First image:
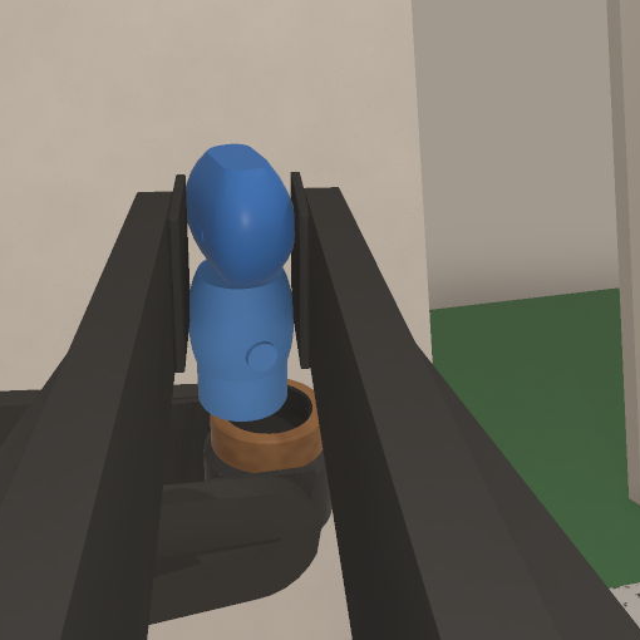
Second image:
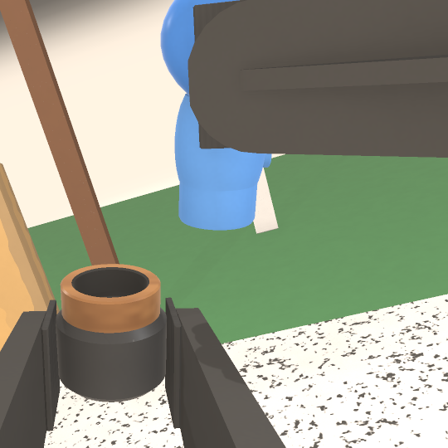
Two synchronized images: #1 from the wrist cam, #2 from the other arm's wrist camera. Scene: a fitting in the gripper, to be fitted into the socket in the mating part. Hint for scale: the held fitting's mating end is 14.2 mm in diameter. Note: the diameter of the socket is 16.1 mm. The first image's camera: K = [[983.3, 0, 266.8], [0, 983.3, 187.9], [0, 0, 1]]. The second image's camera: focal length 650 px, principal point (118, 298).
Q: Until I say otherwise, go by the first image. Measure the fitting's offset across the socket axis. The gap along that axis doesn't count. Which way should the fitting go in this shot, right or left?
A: It should go right.
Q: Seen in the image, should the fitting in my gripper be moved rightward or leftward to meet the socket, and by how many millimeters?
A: Rightward, 4.2 mm
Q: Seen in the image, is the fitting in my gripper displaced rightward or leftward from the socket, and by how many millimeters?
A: Leftward, 4.2 mm
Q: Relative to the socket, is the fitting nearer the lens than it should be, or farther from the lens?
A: Nearer
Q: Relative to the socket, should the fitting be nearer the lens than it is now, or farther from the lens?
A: Farther
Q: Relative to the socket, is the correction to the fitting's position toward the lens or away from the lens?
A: Away from the lens
